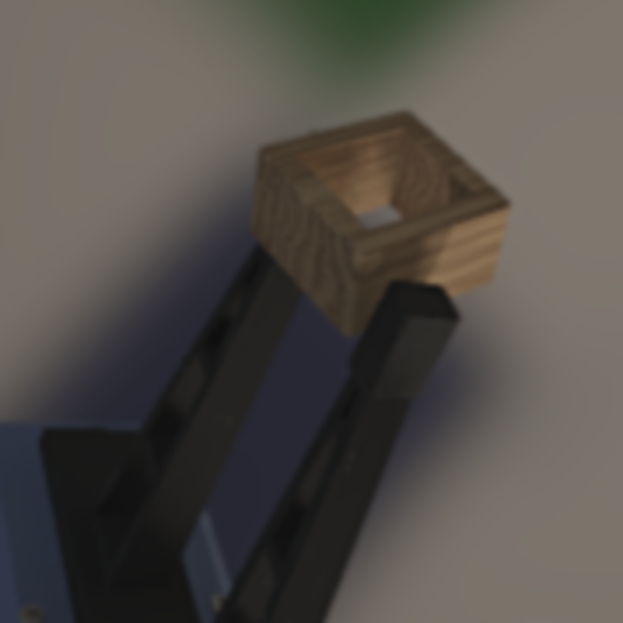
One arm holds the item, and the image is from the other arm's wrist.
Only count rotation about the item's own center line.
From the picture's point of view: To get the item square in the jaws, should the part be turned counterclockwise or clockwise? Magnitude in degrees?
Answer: 15° clockwise
